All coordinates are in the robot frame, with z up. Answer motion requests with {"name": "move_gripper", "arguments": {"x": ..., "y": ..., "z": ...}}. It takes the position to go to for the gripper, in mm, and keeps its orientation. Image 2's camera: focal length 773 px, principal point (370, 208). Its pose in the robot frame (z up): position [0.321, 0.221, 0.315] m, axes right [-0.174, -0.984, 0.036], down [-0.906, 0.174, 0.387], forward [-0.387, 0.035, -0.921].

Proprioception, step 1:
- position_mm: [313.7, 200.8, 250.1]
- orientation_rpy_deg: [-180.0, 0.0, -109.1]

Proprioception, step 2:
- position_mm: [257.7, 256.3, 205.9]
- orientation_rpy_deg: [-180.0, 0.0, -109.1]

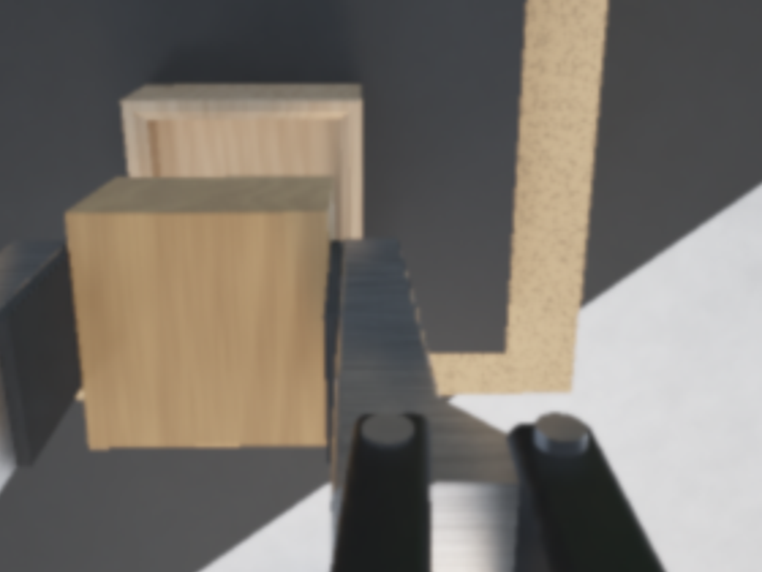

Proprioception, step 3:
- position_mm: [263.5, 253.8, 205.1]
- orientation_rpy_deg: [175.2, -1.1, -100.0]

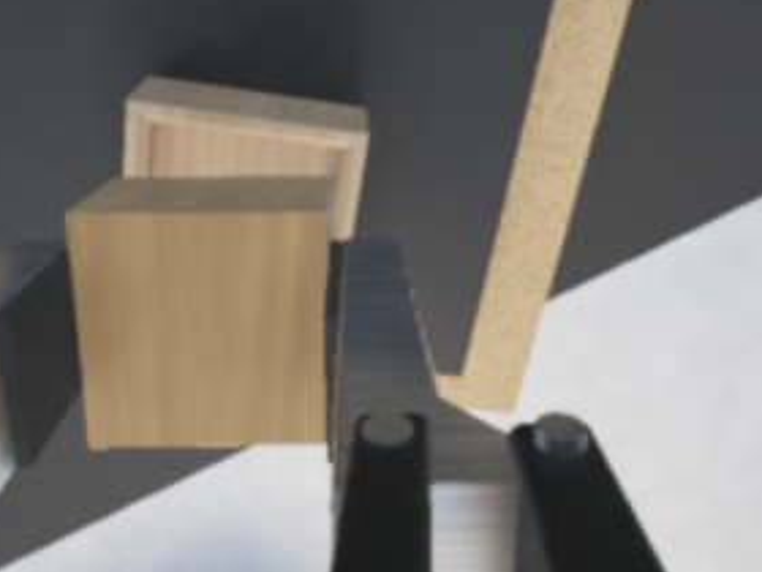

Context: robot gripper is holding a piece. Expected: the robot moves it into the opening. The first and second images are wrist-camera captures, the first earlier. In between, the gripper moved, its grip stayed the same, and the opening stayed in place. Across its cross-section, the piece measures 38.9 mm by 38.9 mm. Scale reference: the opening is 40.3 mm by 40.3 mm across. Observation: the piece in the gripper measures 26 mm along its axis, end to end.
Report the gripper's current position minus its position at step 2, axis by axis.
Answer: [5.8, -2.5, -0.8]

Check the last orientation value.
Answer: [175.2, -1.1, -100.0]
